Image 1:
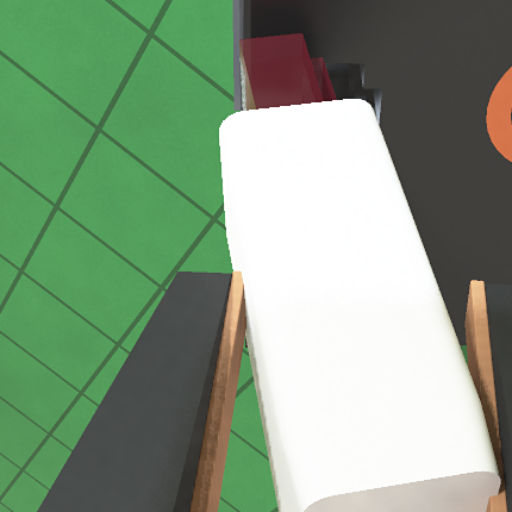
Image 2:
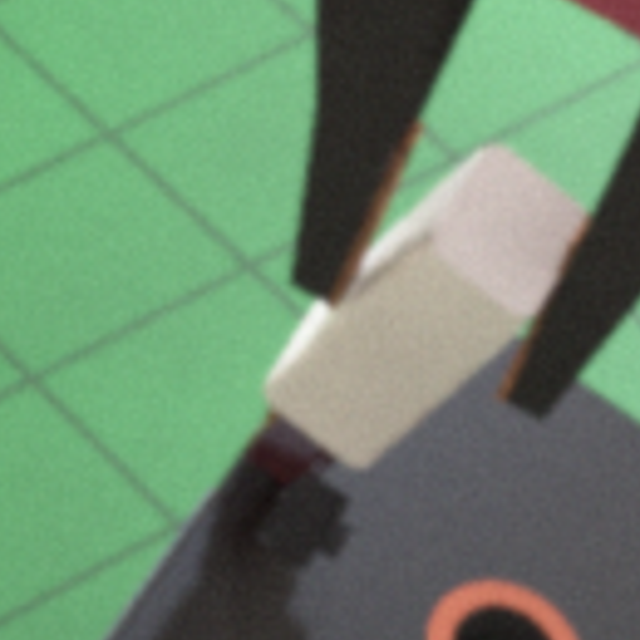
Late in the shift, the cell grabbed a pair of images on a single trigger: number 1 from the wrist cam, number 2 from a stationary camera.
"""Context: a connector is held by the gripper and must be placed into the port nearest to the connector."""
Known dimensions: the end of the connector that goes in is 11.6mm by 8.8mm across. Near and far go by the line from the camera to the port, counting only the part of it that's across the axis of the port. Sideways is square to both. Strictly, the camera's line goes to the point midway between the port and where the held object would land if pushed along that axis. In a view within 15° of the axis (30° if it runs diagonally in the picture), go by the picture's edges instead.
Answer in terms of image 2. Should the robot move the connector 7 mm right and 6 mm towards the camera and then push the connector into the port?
Not yet. Tilt the connector's rear end 8 degrees left and 4 degrees away from the camera, pivoting on its leading end. Turn it 2 degrees clockwise, as seen from its rear end. Then make that move, and slide it straight in.
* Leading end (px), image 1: [271, 80]
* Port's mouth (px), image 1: [331, 107]
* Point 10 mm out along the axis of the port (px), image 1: [337, 161]
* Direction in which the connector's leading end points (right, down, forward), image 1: [-0.19, -0.71, 0.68]
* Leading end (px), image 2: [285, 434]
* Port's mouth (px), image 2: [303, 517]
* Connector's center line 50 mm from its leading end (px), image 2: [488, 250]
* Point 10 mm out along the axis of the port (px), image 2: [334, 472]
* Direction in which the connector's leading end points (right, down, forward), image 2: [-0.49, 0.43, 0.75]
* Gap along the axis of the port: 3 mm
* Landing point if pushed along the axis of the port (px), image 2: [276, 448]
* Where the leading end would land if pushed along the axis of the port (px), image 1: [270, 63]
